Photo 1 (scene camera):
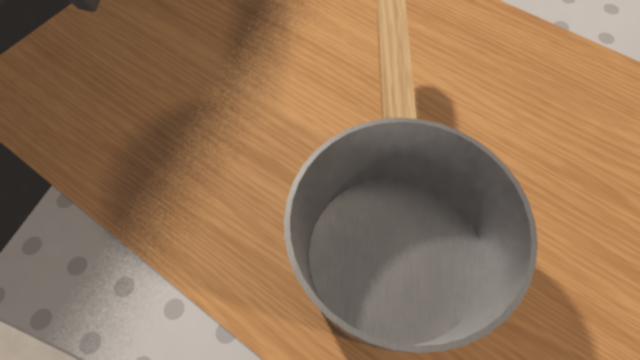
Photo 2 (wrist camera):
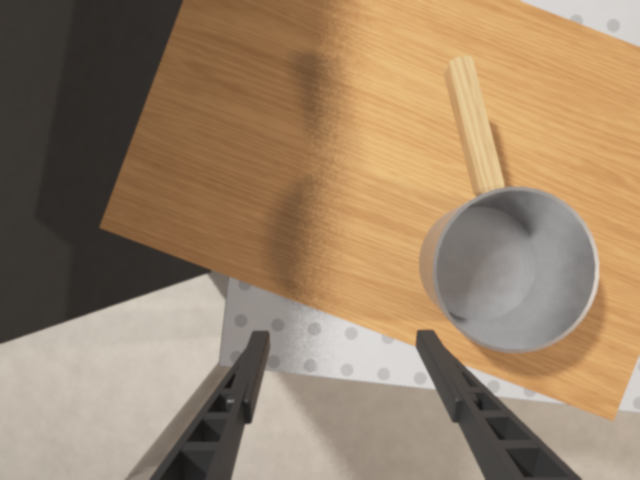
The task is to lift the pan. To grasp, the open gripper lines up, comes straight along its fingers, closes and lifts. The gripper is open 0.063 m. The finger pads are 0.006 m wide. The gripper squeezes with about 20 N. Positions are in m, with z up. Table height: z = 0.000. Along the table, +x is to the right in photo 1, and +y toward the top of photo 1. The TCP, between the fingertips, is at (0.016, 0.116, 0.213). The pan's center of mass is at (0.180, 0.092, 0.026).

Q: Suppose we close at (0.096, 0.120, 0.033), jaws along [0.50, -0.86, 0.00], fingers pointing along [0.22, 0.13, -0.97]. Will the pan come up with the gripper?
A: No
